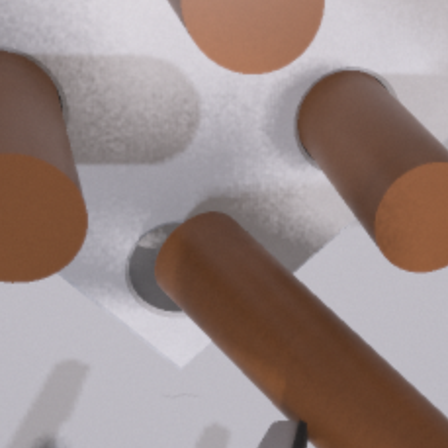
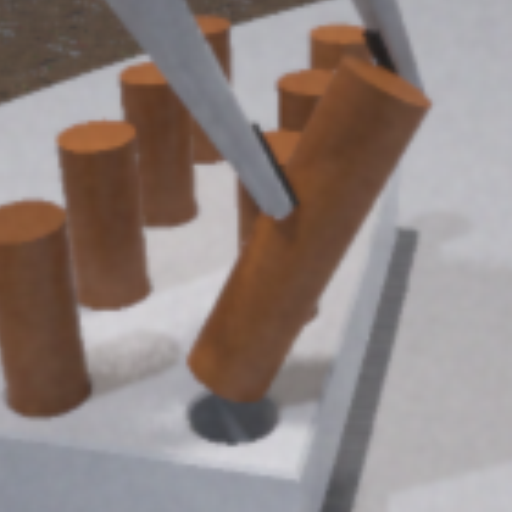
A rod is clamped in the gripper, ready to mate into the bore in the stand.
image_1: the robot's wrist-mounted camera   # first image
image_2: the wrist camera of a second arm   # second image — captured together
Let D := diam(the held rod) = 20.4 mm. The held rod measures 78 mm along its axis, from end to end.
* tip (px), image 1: x=198, y=254
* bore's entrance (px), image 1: x=180, y=270
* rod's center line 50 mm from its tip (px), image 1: x=355, y=408
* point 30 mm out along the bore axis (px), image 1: x=209, y=344
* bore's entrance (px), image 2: x=234, y=413
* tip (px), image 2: x=226, y=374
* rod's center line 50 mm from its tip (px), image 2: x=324, y=194
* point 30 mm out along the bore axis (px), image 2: x=229, y=303
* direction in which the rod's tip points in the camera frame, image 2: [-0.42, 0.68, 0.60]
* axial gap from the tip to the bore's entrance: 6 mm
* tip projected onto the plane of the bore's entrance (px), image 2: x=227, y=395
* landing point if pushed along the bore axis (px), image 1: x=192, y=241

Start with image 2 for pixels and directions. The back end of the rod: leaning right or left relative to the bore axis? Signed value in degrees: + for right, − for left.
26

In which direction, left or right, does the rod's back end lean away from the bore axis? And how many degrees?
right, 26°

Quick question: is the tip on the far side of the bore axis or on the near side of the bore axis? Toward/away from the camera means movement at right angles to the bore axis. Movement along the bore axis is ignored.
far side

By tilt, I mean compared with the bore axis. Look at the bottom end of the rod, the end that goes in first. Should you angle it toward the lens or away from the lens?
away
